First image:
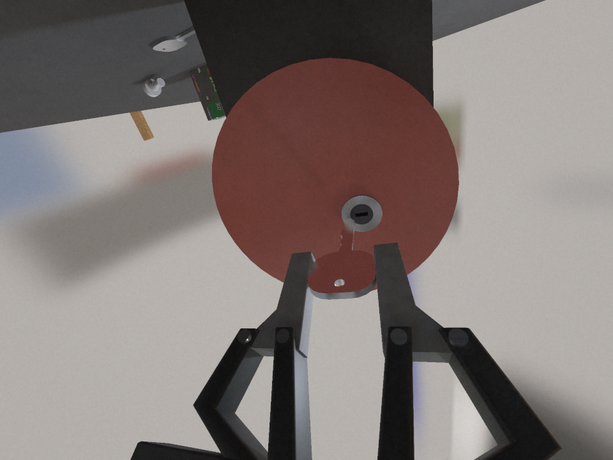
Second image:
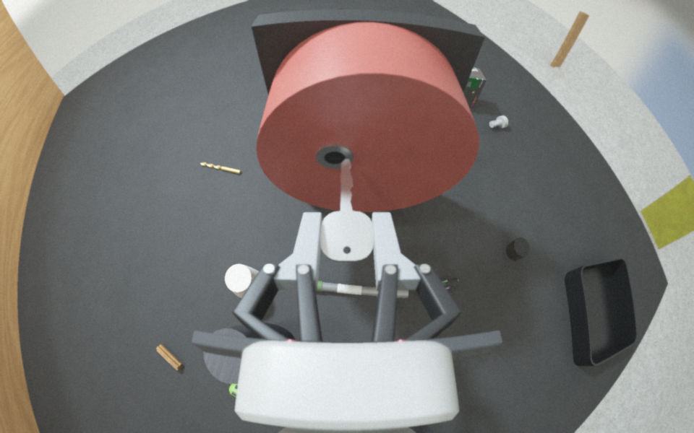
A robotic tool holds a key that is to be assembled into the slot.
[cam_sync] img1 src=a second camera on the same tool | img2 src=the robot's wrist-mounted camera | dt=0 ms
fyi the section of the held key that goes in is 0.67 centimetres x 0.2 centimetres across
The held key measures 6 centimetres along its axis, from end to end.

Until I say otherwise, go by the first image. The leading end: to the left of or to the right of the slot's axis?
left
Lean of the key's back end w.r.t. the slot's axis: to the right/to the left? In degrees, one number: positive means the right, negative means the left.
0
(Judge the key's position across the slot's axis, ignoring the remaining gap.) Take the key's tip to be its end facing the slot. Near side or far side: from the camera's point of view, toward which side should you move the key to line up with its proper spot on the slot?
Near side
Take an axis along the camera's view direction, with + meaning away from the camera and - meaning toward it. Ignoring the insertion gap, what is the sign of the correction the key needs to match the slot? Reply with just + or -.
-
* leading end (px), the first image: x=348, y=220
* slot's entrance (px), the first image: x=361, y=214
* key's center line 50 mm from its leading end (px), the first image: x=341, y=277
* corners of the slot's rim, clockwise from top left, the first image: x=355, y=213, x=367, y=211, x=368, y=215, x=355, y=217
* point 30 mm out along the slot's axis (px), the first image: x=360, y=242
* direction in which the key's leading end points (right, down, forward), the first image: [0.21, -0.48, 0.85]
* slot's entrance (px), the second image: x=334, y=158
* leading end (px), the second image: x=346, y=160
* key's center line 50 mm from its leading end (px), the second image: x=346, y=241
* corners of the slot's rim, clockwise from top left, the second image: x=328, y=156, x=340, y=156, x=340, y=159, x=329, y=159
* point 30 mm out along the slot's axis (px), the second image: x=333, y=202
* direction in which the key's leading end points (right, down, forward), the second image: [0.00, -0.91, 0.41]
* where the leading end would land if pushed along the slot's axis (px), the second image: x=346, y=156
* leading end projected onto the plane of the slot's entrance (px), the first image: x=349, y=218
